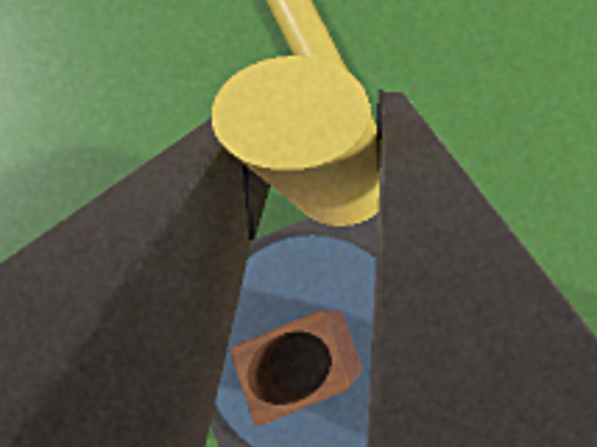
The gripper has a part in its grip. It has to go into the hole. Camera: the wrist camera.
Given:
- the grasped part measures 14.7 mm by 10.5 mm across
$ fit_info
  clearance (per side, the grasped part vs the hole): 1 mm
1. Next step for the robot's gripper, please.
Roll the part 19.3° anticlockwise, as seen from its rear end. Move the part 12.8 mm to the left and 28.6 mm toward the bottom of the picture. Then slide it straight in.

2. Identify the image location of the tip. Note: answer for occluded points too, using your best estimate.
[341, 191]

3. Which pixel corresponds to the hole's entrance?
[289, 367]

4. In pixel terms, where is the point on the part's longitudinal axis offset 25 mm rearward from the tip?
[329, 172]

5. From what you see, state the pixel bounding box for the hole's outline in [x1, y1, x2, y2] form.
[247, 331, 331, 404]

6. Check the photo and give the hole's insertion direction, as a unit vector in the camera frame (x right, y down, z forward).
[0.04, 0.31, 0.95]

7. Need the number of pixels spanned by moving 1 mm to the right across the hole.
5.2

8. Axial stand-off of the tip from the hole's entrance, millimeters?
Hard to tell when looking along the axis: roughly 30 to 52 mm. A look from the side would help.

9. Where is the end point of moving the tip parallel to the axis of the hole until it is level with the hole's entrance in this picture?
[356, 214]

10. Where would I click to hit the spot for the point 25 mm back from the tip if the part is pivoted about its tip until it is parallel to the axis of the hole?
[329, 172]
